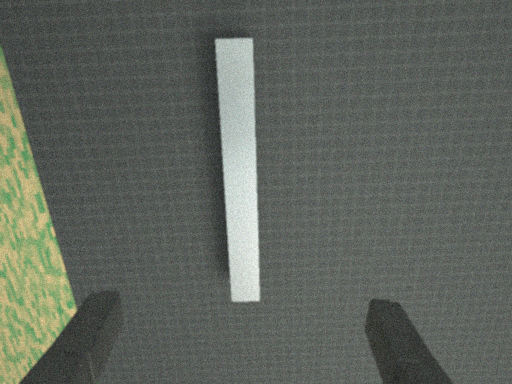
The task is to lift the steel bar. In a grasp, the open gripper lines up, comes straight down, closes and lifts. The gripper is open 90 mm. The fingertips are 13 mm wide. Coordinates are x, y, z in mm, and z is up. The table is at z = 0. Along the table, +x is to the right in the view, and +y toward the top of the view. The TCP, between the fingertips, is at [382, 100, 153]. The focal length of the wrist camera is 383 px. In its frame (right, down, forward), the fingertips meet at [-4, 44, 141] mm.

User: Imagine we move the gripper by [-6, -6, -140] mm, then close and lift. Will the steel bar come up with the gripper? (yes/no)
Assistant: yes
